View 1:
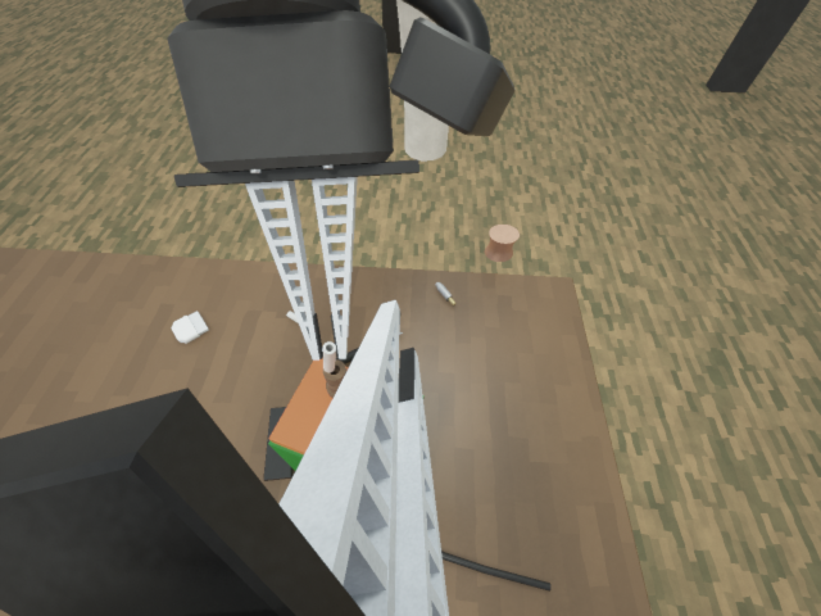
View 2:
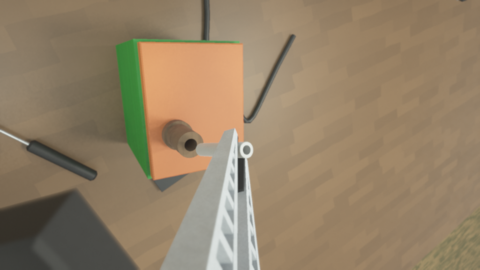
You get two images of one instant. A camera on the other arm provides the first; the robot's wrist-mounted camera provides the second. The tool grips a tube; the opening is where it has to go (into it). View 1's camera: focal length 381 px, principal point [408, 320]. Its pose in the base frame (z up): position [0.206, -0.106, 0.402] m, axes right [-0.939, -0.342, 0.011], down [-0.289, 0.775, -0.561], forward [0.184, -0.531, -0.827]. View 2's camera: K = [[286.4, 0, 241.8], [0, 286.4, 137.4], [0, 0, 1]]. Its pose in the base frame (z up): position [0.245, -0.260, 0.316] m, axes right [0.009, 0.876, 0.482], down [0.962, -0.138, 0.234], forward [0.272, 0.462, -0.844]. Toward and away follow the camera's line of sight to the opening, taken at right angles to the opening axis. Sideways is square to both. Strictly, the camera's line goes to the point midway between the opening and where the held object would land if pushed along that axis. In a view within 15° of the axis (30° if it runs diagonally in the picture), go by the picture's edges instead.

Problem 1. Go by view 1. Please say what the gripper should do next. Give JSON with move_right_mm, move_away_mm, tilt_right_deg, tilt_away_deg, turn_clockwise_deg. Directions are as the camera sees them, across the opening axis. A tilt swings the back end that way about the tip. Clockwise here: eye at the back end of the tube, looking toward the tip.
{"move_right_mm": 2.8, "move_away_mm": 1.9, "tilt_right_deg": -5, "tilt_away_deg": 15, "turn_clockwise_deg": 0}

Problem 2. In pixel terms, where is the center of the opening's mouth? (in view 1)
[334, 369]

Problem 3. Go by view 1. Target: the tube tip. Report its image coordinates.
[329, 367]

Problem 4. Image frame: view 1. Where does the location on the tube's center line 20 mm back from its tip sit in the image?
[329, 359]

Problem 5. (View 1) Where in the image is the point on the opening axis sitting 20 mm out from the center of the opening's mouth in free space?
[329, 356]

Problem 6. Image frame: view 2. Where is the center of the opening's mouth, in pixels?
[190, 145]

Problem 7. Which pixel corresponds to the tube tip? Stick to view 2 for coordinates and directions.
[201, 149]

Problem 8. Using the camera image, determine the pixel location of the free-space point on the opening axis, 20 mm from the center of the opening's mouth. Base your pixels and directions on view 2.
[202, 154]

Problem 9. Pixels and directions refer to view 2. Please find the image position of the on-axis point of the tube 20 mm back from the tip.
[219, 149]

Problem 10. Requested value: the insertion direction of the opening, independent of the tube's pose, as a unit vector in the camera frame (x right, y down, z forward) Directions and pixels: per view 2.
[-0.48, -0.23, 0.84]

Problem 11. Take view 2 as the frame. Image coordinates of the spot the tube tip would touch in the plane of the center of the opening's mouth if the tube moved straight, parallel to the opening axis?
[196, 145]

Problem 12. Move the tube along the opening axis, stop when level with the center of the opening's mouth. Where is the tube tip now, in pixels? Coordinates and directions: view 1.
[331, 373]
